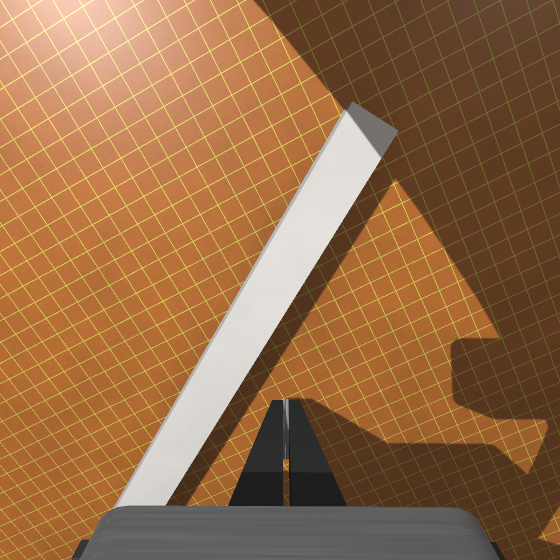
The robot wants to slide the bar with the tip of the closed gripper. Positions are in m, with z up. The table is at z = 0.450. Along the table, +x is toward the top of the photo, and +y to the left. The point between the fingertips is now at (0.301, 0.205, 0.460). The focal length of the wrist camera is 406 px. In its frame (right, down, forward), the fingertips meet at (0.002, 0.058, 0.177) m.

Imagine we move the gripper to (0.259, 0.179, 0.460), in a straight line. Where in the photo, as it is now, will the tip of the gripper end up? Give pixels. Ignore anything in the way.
(339, 490)

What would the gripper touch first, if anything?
Nothing

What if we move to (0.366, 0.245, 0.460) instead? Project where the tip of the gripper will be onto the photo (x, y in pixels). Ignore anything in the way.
(181, 266)
